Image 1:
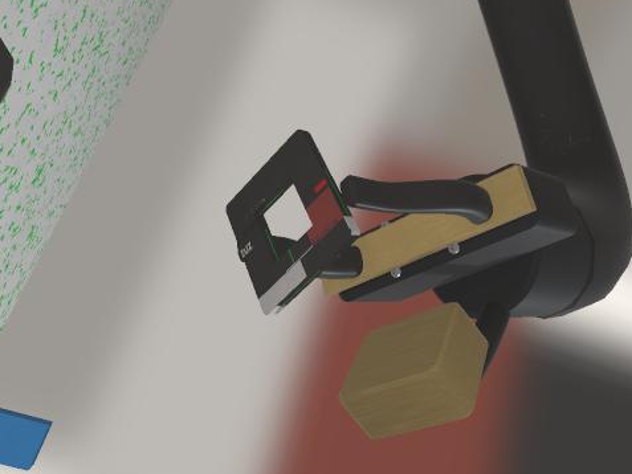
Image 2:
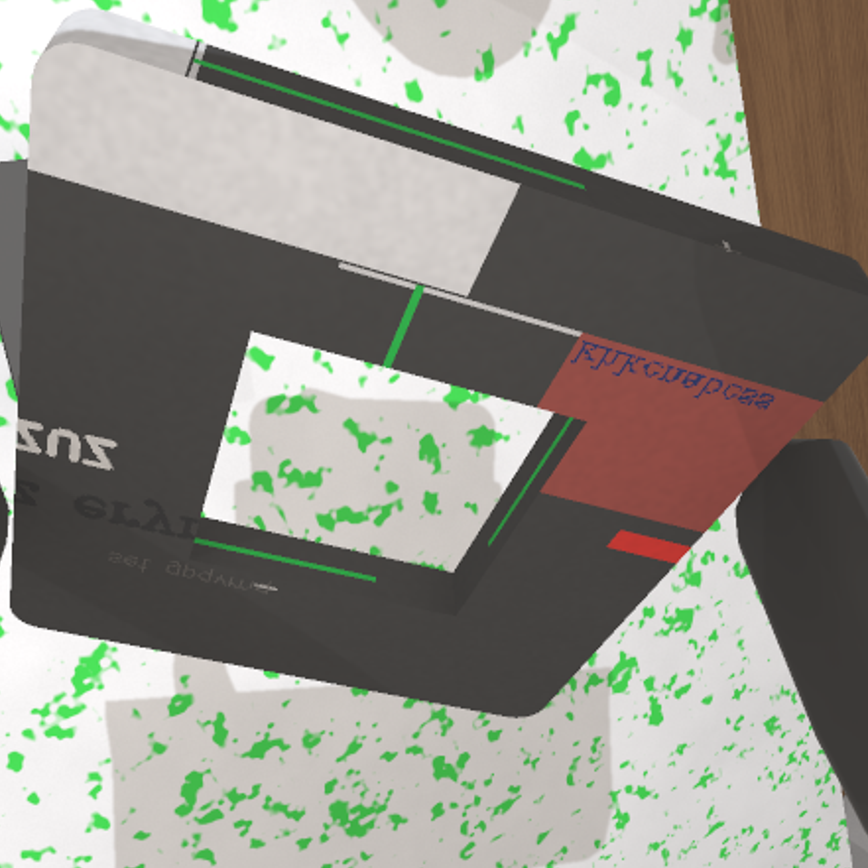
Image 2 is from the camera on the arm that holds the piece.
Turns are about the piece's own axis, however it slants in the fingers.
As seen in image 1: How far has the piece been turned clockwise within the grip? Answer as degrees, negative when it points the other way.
-17
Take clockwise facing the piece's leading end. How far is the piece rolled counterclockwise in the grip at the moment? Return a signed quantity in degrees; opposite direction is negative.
17
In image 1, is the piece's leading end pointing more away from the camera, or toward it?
Toward
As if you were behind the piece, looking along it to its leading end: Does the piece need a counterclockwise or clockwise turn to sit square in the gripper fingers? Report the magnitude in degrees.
Counterclockwise, 17°
